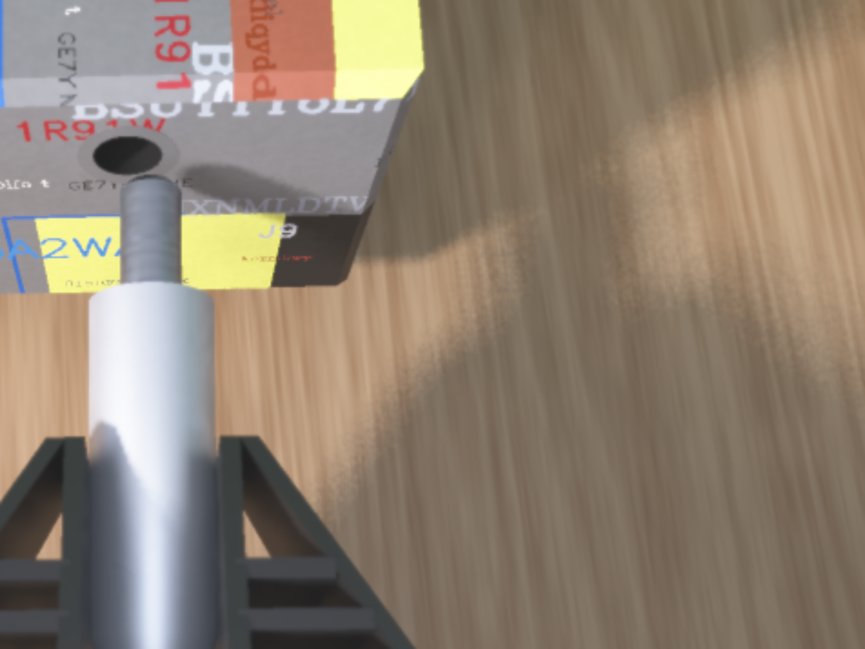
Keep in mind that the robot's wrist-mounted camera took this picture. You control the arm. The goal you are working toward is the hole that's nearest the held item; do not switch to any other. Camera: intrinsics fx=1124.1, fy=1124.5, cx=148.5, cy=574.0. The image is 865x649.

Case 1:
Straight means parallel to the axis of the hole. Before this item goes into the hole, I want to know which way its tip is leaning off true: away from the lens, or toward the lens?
Toward the lens
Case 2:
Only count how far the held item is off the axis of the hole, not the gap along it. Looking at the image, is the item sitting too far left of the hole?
No
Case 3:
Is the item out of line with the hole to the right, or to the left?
right
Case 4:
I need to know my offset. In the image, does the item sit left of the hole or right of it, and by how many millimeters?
Right of it, 2.0 mm
